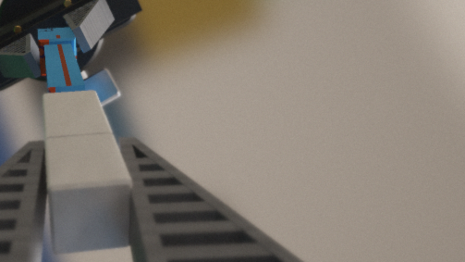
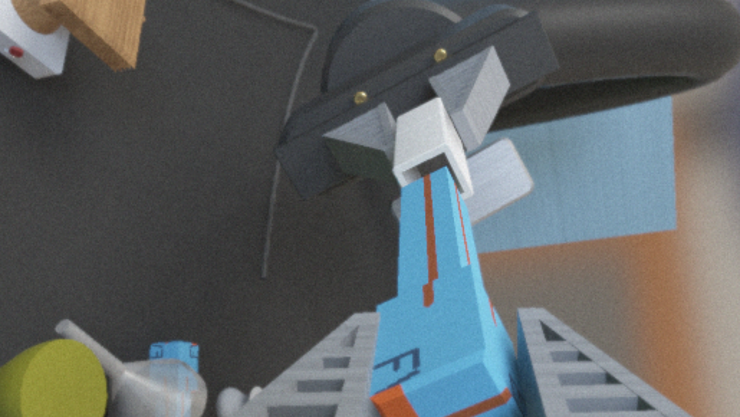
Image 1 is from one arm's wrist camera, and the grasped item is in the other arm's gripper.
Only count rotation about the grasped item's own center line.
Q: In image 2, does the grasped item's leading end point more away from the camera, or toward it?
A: Away

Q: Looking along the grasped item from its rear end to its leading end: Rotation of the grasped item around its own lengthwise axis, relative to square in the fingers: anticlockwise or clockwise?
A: Anticlockwise

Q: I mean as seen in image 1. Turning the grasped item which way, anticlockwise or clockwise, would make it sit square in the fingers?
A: Anticlockwise

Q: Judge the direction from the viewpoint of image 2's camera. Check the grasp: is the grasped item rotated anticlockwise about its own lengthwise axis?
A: Yes

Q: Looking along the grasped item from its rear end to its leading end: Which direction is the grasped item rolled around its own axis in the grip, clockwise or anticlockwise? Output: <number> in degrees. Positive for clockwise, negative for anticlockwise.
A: -24
